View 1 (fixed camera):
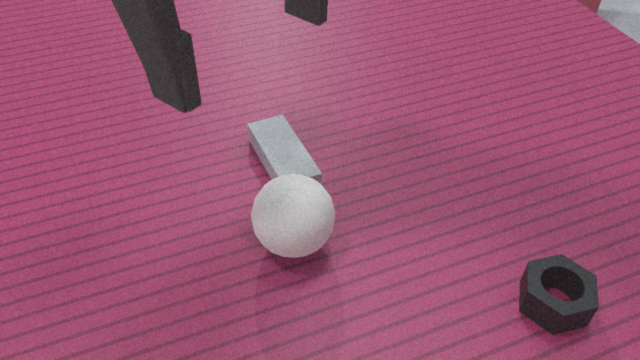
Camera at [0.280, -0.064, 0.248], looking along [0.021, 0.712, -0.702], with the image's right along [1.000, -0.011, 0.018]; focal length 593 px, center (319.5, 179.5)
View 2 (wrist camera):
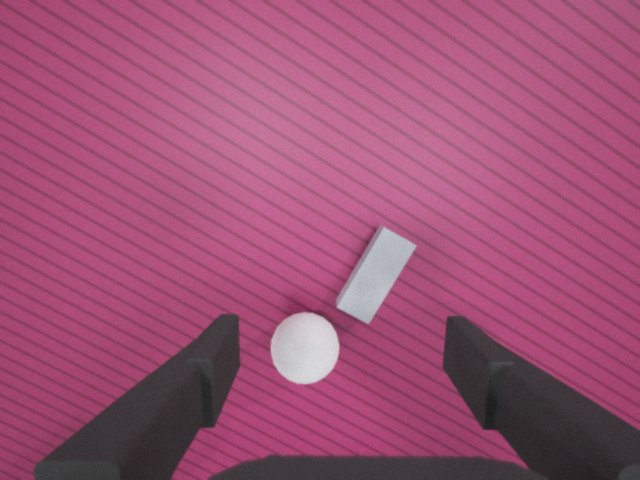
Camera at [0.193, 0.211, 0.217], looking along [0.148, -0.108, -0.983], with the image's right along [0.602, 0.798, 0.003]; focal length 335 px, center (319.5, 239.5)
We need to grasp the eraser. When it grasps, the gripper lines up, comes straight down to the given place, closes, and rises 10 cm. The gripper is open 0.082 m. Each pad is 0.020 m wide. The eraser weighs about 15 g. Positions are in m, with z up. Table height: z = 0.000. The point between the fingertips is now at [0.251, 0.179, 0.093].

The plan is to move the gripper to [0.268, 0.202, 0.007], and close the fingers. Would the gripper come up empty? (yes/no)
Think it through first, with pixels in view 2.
Open fingertips: [314, 277] and [439, 279]
Their height above the table: 0.007 m
Way in: clear.
The fingers overlap it by 0.006 m from their tips.
Width at the pads: 0.034 m
Once gripped, the pads press on it head-on.
Weight: about 15 g
Center of mass: [374, 274], 0.003 m horizontally from the middle of where it's gripped
The pads can hold that.
Answer: no
